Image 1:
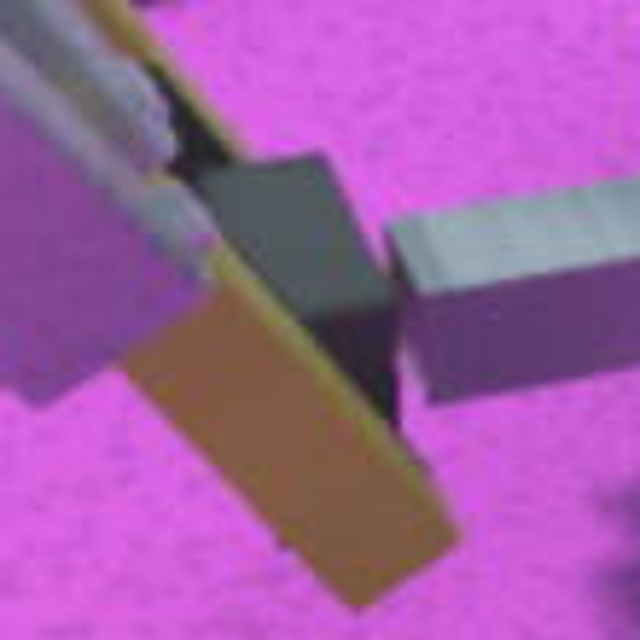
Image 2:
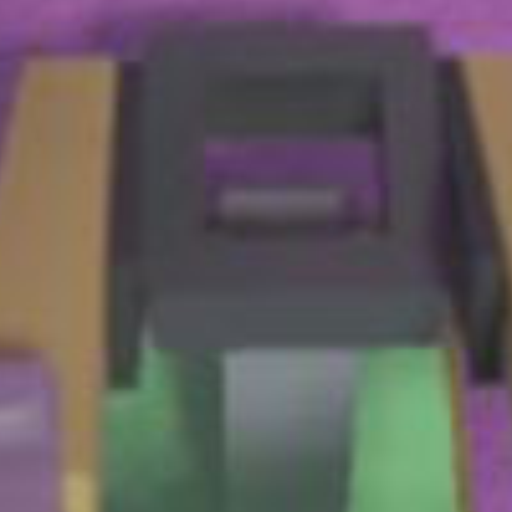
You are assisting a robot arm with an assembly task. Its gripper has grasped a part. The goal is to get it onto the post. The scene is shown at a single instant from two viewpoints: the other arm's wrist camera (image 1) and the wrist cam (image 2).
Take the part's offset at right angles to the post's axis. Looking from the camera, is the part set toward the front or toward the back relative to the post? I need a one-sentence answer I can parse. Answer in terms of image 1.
It is set toward the back.
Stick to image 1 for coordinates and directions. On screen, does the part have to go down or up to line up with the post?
Up
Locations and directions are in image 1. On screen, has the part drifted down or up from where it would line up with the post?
Down
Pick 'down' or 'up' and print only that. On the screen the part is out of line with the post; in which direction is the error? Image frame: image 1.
down
